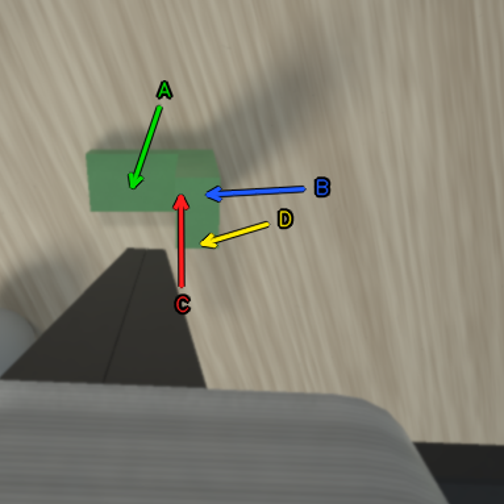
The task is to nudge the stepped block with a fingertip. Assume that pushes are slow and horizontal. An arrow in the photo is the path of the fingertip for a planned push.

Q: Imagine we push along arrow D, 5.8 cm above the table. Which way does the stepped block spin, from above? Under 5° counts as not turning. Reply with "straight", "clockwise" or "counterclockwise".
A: clockwise
